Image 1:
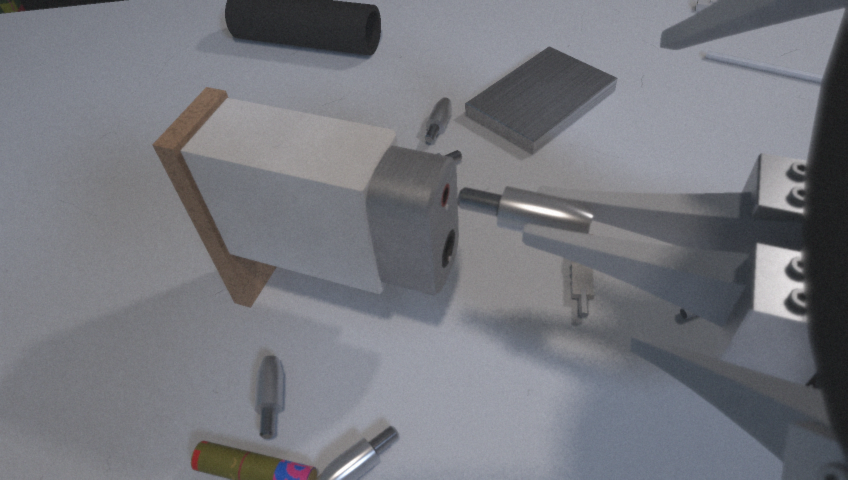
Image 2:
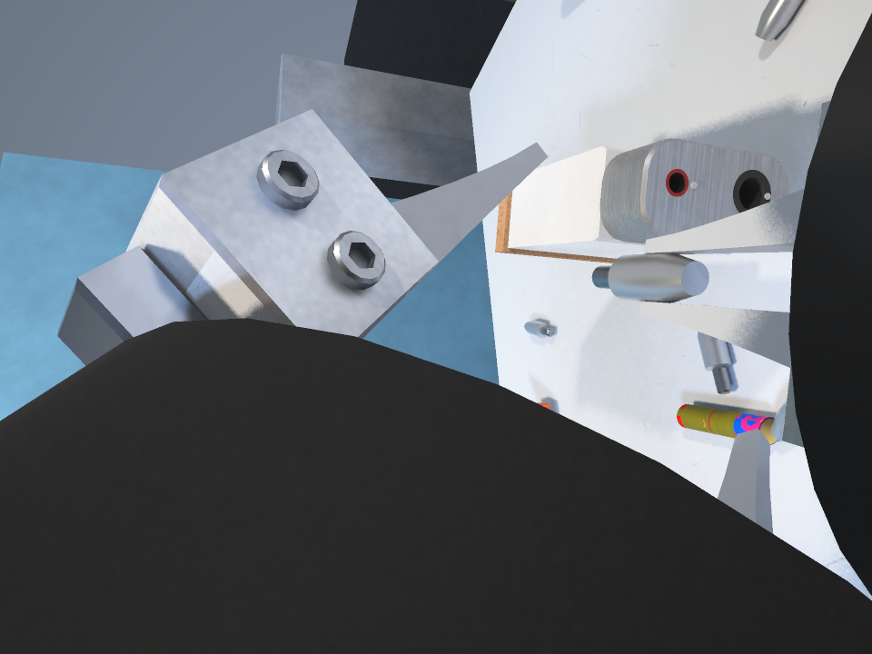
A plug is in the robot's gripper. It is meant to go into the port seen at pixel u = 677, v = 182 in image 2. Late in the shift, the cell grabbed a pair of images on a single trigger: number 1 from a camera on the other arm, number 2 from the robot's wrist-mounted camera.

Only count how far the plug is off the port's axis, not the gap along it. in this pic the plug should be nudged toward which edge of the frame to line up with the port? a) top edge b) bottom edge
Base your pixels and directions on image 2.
a
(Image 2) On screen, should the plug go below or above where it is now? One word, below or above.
above
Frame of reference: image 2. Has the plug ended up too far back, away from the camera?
No
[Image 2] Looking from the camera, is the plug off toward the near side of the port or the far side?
Near side
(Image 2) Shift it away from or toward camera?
Away
